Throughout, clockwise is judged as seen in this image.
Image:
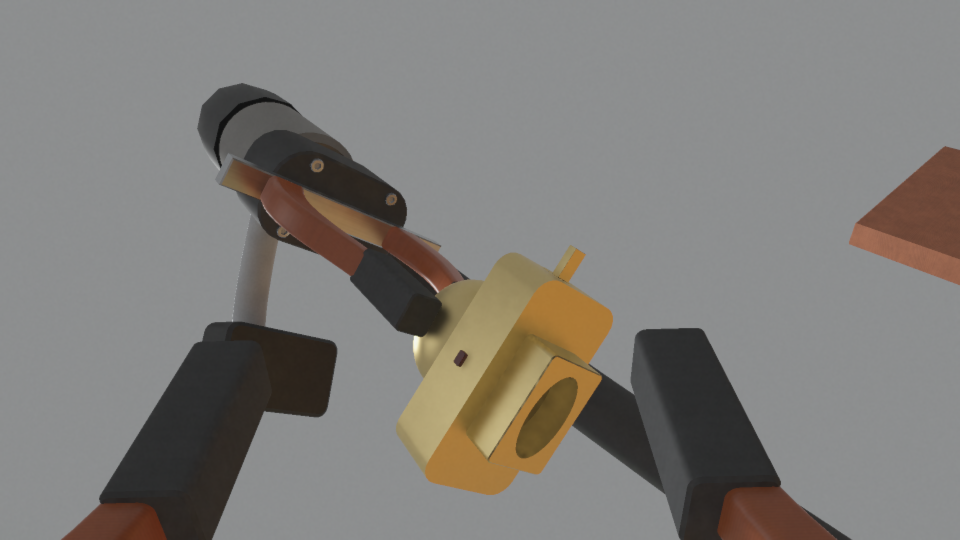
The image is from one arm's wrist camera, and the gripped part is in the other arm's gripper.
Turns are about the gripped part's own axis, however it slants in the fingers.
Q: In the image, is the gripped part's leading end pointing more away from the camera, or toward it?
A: Toward
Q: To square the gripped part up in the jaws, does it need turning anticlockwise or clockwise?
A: Anticlockwise
